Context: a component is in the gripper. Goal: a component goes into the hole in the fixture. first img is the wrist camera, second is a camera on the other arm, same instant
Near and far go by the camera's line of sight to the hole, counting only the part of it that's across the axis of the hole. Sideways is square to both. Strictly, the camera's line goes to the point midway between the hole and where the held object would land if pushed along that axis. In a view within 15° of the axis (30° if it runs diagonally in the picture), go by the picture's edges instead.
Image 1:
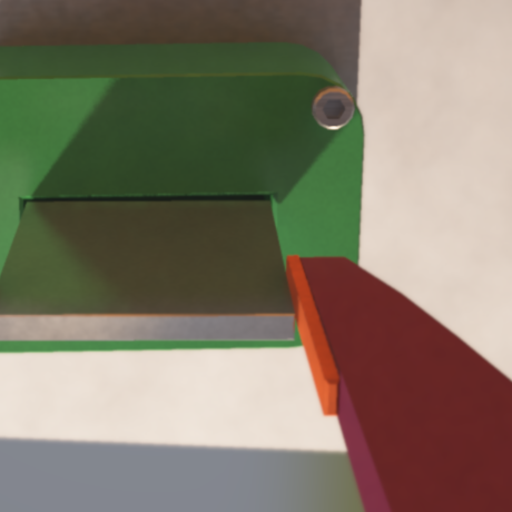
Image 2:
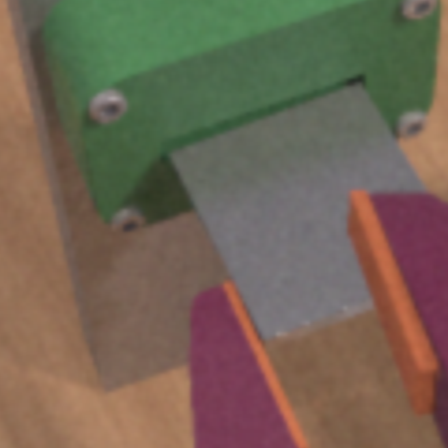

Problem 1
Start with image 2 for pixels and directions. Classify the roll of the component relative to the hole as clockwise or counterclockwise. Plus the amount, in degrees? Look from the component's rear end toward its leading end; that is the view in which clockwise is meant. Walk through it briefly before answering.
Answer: Across its leading end, its midline runs from x=169, y=158 to x=359, y=87
Matched to the hole, that would run from x=169, y=158 to x=359, y=87
So it's rolled about 0°
=> 0°

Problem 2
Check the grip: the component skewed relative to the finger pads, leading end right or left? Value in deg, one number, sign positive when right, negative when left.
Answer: -2

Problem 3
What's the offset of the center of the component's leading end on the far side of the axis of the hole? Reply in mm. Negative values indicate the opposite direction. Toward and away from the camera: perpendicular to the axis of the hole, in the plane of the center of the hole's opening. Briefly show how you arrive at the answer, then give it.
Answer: Image 2: leading end at x=265, y=122, hole at x=263, y=117
Image 1: leading end at x=148, y=211, hole at x=148, y=212
Let g be the gap along the axis, d the offset away from image 2's camera, and s the offset to the right in image 2
s ≈ -0.1 mm
In image 2 it looks 1.0 mm out along the axis: 0.82 g + 0.57 d = 1.0
In image 1 it looks -0.2 mm out along the axis: 0.34 g - 0.92 d + 0.21 s = -0.2
Solving: g = 0.9 mm, d = 0.5 mm
=> 0.5

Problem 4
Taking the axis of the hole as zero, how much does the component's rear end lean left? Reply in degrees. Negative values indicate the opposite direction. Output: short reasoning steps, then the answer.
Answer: Leading end at x=265, y=122
30 mm back along its center line: x=334, y=245
If it were straight, that would be at x=329, y=247
The difference has a component of 5.9 px right
At about 5.65 px/mm, that's 5.9 / 5.65 = 1.0 mm
Its rear end leans asin(1.0 / 30) = 2° that way, so its leading end points left
=> -2

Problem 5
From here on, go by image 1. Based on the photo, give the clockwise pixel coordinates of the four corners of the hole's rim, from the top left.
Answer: x=22, y=200, x=273, y=195, x=272, y=224, x=24, y=229

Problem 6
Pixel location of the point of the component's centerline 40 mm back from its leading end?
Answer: x=141, y=316

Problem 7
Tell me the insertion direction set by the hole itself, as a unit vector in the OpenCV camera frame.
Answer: [-0.02, -0.31, 0.95]

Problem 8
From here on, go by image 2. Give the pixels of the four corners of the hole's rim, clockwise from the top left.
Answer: x=161, y=143, x=363, y=76, x=362, y=92, x=163, y=159

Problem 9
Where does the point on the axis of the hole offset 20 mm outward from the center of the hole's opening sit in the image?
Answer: x=305, y=198

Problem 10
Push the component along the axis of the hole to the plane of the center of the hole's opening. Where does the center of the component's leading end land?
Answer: x=263, y=119

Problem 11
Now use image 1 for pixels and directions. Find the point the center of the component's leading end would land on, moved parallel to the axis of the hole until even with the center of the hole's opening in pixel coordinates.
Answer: x=148, y=209

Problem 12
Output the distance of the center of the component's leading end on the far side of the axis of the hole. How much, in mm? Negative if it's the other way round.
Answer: -0.5

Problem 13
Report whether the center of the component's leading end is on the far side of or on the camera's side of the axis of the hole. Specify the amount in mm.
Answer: camera's side, 0.5 mm
